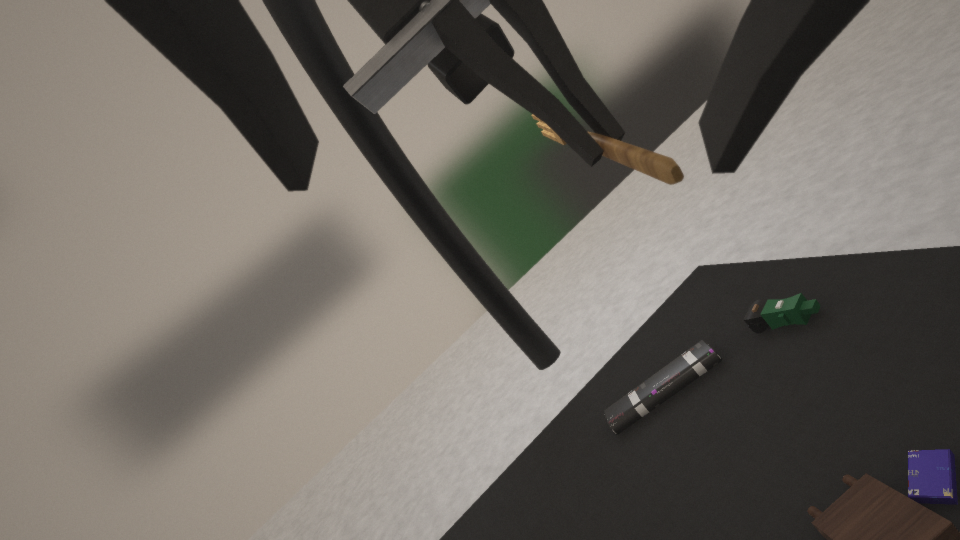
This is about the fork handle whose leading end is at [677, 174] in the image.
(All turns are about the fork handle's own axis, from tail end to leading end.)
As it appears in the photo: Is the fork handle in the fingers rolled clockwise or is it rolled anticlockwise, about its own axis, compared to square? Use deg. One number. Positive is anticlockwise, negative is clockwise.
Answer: -7
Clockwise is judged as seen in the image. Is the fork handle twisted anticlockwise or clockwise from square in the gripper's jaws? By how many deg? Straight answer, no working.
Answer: Clockwise, 7°
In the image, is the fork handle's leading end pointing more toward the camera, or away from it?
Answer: Toward
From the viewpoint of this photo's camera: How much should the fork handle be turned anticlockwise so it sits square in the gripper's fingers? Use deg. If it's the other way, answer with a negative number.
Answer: 7
